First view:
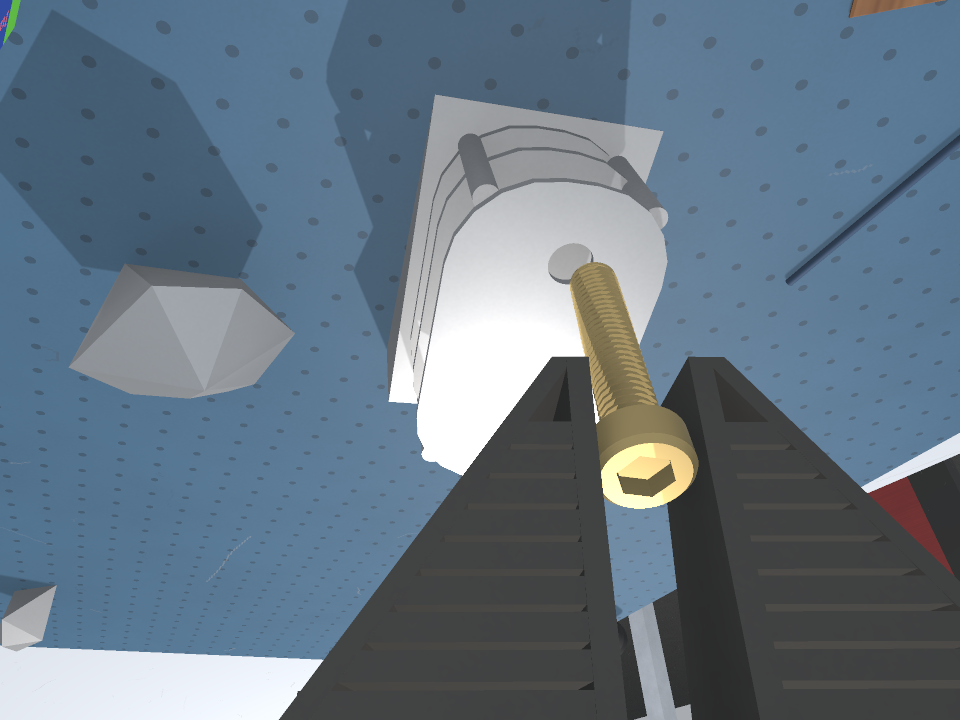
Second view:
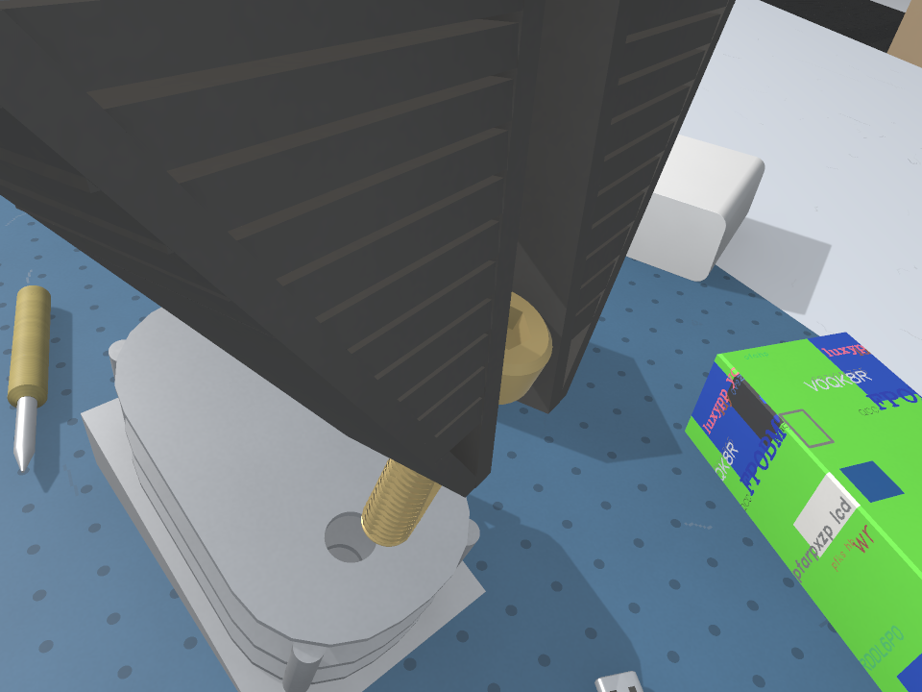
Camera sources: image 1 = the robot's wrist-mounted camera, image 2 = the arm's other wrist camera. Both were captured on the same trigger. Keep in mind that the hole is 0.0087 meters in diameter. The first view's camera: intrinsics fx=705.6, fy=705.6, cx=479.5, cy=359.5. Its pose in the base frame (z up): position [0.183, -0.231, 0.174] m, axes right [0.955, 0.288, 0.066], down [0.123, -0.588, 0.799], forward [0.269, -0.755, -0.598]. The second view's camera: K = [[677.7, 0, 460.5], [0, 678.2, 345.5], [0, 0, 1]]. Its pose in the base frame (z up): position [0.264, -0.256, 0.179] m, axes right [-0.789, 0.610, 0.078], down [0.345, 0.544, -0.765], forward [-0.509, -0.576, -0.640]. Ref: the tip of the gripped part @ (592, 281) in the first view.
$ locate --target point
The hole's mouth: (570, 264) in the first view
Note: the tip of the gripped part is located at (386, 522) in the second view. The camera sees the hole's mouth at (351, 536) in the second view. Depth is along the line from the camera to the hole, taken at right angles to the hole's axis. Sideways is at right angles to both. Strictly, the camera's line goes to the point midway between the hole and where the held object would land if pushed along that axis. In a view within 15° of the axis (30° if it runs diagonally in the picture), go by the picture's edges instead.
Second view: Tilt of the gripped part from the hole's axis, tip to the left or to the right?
left
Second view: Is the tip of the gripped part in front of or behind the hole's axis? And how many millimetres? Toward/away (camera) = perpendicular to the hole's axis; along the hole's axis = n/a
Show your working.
The second view: tip at (386, 522), hole at (351, 536)
The first view: tip at (592, 281), hole at (570, 264)
Let g be the gap along the axis, d the offset away from the second view's camera, and s the offset to the right in the second view
s ≈ 4.2 mm
In the second view it looks 3.5 mm out along the axis: 0.38 g + 0.92 d - 0.04 s = 3.5
In the first view it looks 4.2 mm out along the axis: 0.54 g - 0.05 d - 0.84 s = 4.2
Solving: g = 14.1 mm, d = -1.9 mm
Answer: in front, 1.9 mm
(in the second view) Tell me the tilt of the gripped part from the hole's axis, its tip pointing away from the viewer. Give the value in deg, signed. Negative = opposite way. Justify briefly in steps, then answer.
If it were straight, the gripped part would be seen about 24° from end-on
It's seen about 30° from end-on
Its tail end leans 30 - 24 = 6° away from the viewer, so its tip points toward the viewer
Answer: -6
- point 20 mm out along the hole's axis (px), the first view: (598, 324)
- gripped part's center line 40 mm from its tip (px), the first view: (638, 450)
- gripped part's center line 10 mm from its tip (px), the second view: (405, 489)
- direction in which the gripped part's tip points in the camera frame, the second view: [-0.34, 0.64, 0.69]
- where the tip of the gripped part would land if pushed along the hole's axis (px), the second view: (370, 556)
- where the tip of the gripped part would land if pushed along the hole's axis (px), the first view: (573, 241)
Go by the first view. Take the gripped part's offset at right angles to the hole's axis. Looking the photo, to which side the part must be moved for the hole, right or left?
Left
